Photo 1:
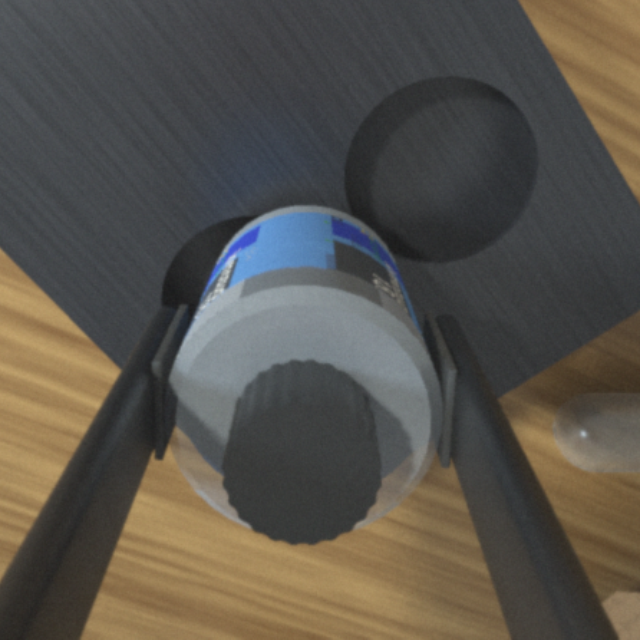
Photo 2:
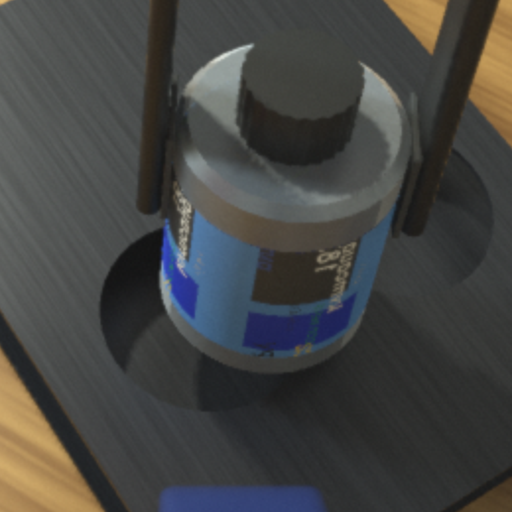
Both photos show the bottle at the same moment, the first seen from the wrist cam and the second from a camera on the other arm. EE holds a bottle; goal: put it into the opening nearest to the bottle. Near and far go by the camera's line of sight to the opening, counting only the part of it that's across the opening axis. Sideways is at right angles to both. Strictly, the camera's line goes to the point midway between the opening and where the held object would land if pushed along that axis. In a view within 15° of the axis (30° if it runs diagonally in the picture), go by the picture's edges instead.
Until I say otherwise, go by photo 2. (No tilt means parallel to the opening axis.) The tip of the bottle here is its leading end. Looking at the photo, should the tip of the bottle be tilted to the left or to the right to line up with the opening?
To the left.

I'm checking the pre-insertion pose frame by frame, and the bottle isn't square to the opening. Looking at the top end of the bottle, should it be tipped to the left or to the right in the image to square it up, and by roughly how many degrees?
To the right, about 6°

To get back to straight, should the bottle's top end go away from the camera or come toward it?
Toward

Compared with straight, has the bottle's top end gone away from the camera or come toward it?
Away

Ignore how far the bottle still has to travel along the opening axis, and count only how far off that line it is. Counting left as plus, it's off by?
-9 mm

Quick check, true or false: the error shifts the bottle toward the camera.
False

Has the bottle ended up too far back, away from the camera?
Yes
